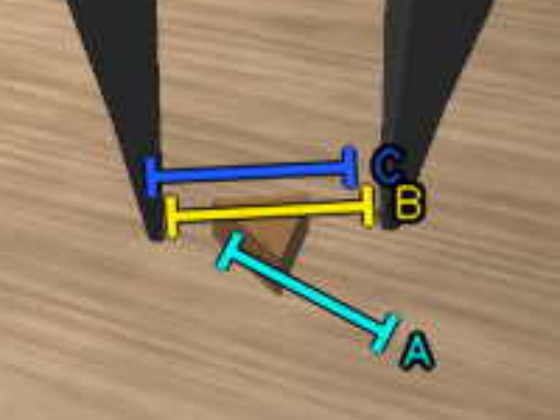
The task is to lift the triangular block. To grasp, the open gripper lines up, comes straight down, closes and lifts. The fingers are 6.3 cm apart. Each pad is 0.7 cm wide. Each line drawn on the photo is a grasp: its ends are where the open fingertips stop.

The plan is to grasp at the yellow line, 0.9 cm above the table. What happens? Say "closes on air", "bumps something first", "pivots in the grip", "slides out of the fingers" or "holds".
holds
